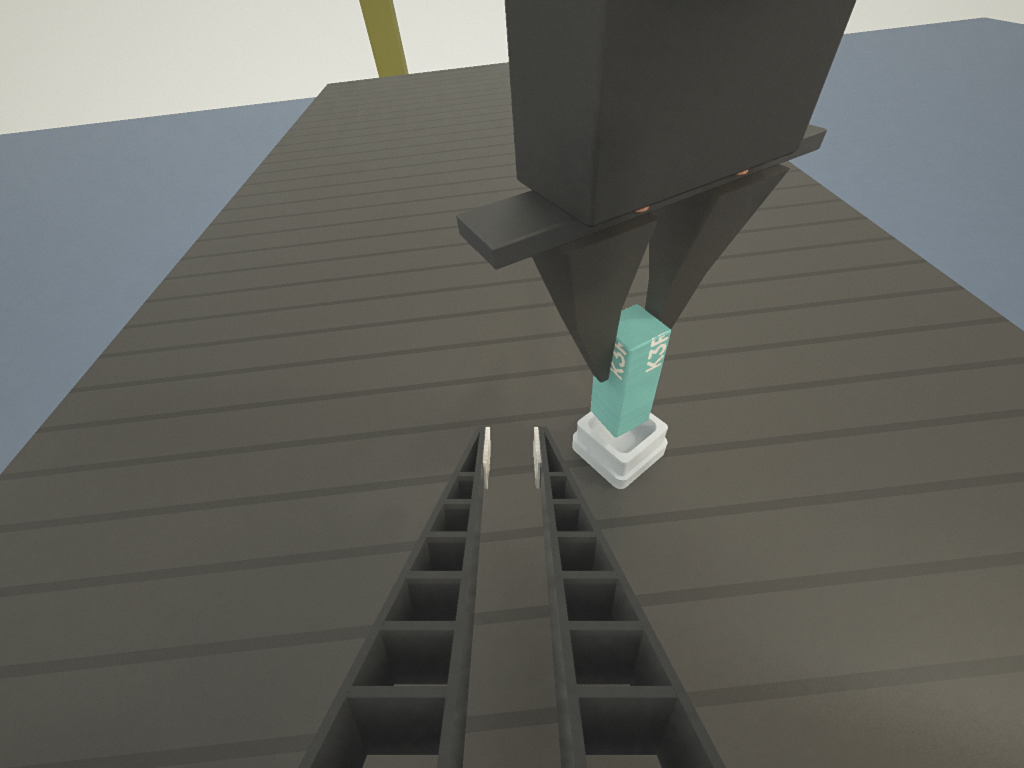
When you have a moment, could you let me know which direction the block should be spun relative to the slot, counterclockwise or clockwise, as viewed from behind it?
Counterclockwise

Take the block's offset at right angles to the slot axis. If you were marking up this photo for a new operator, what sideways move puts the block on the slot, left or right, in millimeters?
Right, 2.2 mm

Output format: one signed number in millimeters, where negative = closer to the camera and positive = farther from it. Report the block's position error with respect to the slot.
-4.3

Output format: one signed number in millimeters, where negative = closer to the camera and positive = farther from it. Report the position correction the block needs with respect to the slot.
4.3

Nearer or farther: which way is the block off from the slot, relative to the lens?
Nearer
